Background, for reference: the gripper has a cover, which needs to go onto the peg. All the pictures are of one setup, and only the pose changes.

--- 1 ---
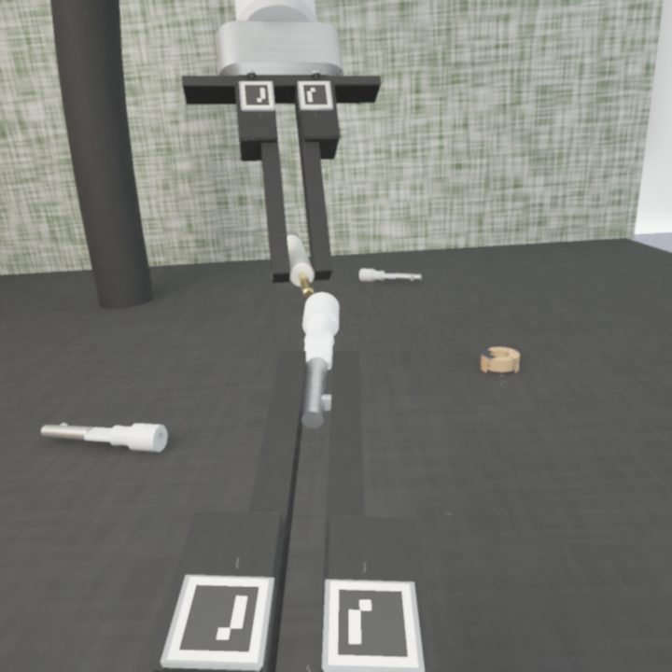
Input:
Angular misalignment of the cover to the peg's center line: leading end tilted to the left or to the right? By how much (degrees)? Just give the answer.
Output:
12° right
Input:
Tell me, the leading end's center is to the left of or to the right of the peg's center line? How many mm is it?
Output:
3.5 mm right
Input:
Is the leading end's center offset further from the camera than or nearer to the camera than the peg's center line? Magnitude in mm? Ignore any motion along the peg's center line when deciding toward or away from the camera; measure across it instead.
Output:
2.0 mm nearer
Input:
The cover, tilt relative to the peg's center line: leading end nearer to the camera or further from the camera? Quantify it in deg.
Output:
2° nearer
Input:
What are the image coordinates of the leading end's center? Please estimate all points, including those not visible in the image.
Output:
(322, 307)
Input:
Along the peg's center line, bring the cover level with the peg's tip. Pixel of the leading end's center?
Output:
(314, 287)

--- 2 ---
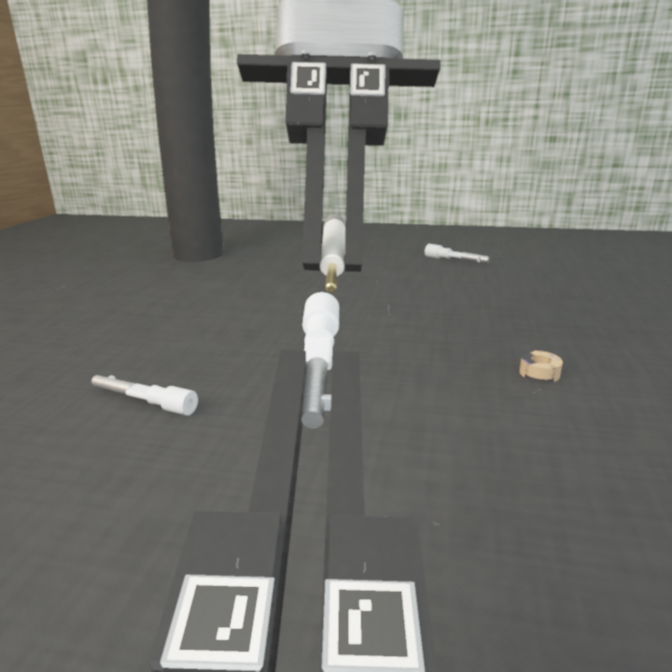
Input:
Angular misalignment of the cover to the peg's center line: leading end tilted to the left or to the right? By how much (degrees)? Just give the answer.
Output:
0°
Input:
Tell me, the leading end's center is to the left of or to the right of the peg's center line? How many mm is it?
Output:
3.2 mm left
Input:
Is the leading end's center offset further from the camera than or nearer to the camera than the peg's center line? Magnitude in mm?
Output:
3.9 mm nearer
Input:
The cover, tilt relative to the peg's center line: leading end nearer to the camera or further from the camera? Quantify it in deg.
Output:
0°
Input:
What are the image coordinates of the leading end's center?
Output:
(322, 307)
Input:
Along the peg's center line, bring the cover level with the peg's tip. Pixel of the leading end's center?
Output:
(324, 280)

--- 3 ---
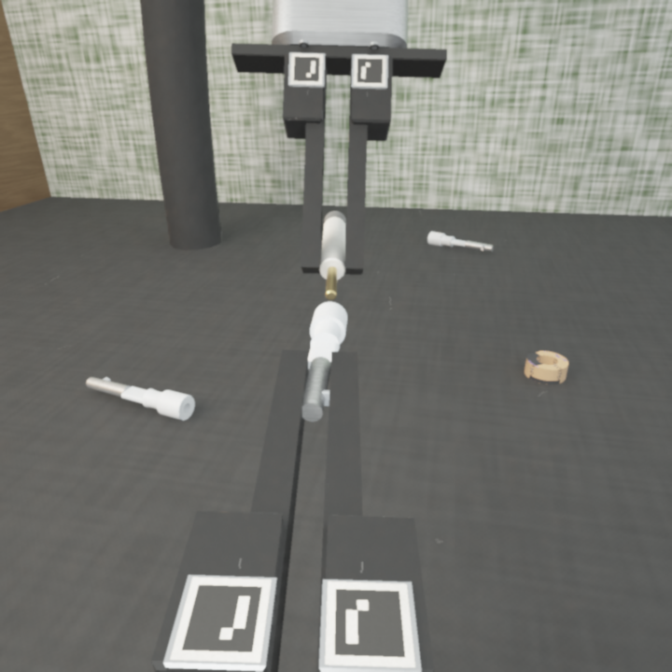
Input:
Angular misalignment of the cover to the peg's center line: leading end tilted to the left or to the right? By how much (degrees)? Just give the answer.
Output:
3° right
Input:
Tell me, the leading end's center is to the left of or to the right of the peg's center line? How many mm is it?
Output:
0.4 mm right
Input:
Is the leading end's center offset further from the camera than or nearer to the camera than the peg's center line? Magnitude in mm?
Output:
1.2 mm further
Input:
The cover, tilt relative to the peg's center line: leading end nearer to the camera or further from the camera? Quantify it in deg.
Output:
8° further
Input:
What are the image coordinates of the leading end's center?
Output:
(330, 317)
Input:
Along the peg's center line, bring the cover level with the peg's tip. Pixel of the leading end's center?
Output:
(331, 298)

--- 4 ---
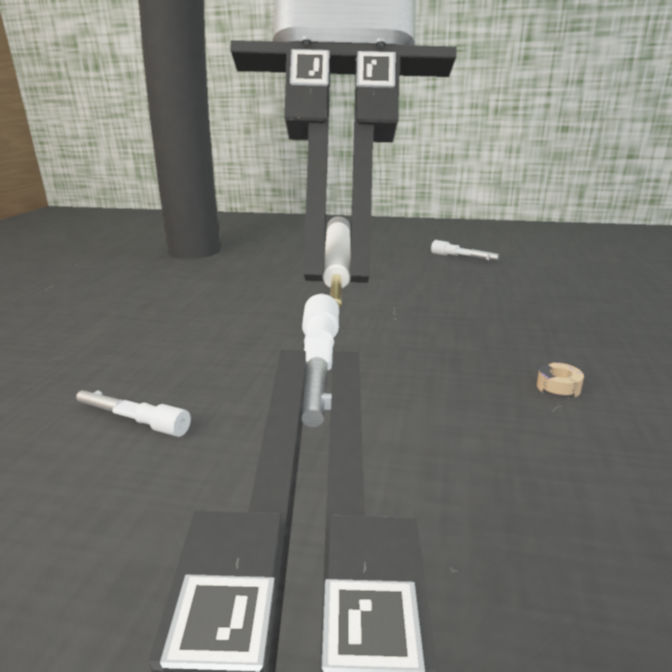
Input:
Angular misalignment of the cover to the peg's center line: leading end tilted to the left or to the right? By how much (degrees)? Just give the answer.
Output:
0°
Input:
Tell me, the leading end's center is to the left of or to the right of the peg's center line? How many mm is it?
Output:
5.5 mm left
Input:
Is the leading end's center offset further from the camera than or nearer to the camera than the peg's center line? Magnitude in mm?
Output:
2.2 mm further
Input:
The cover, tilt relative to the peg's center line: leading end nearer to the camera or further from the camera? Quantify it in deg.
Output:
3° further
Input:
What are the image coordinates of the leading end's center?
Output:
(321, 309)
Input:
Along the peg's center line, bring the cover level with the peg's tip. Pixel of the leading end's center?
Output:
(321, 308)

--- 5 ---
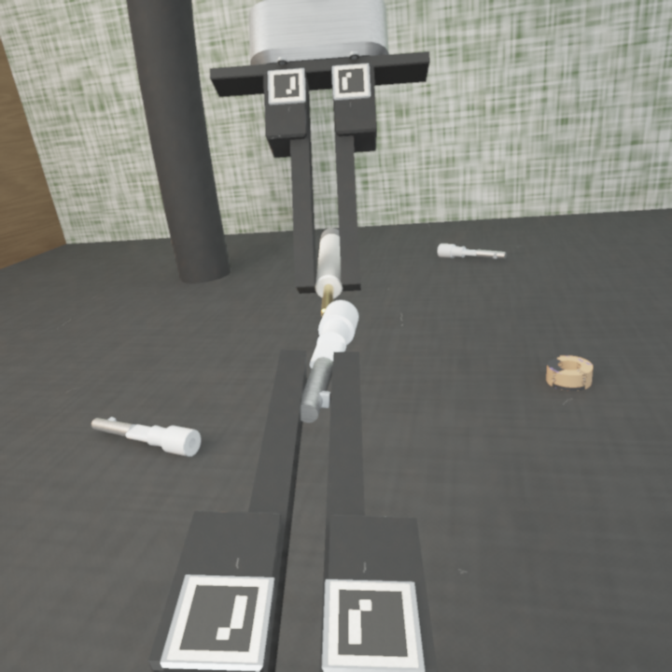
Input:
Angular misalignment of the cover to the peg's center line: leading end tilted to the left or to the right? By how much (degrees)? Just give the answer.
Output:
8° right
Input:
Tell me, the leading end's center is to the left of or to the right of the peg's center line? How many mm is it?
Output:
6.3 mm right
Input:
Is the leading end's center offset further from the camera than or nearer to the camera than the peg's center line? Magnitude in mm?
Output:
0.4 mm nearer
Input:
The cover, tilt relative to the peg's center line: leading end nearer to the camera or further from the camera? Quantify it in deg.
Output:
4° further
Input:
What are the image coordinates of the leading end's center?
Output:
(341, 315)
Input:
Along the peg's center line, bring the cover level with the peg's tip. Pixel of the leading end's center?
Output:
(341, 314)

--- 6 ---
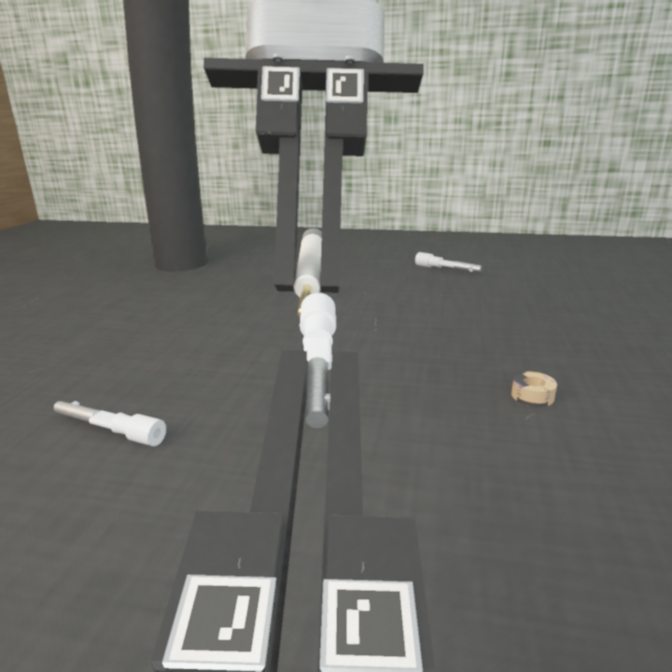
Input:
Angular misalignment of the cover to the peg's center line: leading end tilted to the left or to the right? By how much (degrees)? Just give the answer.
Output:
2° left
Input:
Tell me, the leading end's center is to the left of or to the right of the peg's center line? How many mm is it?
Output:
5.7 mm right
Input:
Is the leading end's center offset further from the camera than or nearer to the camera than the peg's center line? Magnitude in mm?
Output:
4.7 mm nearer
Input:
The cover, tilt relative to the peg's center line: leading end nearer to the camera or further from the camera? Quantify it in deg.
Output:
1° further
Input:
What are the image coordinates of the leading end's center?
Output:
(318, 308)
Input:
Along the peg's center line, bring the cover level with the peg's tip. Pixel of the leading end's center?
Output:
(318, 306)

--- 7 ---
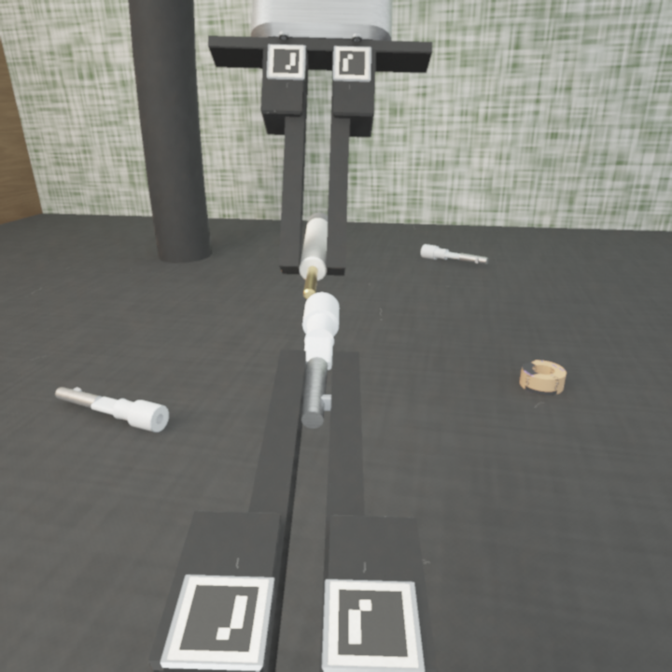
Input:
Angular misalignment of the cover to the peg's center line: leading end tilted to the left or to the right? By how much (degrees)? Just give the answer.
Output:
0°
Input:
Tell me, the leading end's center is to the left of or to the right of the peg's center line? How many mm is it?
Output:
5.9 mm right
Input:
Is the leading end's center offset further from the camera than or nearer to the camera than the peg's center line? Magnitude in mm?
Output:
4.1 mm further
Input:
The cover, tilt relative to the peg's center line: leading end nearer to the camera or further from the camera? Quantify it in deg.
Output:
0°
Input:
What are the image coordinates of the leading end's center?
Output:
(322, 307)
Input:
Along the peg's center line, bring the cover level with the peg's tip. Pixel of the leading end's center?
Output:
(322, 305)

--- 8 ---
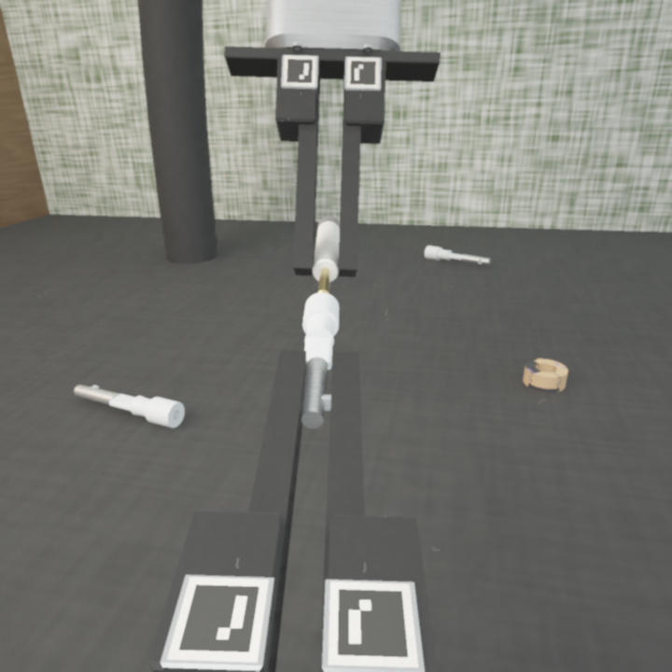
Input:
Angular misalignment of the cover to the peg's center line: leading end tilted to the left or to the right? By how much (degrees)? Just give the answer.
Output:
0°
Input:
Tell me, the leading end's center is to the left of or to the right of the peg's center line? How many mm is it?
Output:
0.0 mm
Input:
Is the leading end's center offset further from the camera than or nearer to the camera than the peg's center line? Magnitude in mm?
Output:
0.0 mm
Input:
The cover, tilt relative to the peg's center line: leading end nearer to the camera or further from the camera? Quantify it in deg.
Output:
0°
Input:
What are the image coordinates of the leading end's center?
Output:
(322, 307)
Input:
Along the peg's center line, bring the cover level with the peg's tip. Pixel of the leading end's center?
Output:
(323, 295)
